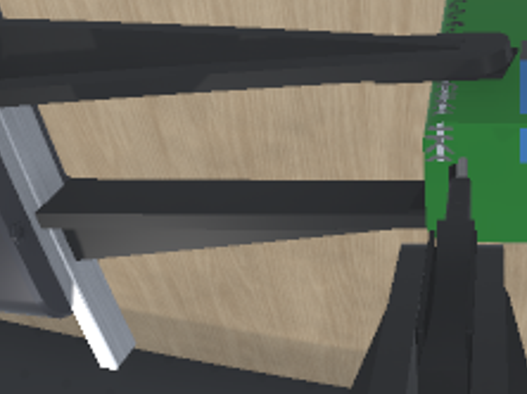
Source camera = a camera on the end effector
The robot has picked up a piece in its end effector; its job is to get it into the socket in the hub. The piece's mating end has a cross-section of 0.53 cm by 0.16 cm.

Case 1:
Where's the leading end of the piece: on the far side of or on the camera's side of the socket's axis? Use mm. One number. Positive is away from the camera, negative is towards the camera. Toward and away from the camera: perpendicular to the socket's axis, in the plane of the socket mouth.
-3.7
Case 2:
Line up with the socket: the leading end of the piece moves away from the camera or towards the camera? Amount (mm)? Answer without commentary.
away, 3.7 mm
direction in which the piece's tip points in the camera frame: [-0.01, -0.38, 0.92]
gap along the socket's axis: 3.3 mm
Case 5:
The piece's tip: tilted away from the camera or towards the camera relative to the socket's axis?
away
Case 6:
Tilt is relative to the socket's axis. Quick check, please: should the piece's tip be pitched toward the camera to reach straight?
Yes
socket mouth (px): (455, 179)
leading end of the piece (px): (463, 172)
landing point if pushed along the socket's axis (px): (464, 160)
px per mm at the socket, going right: 6.3
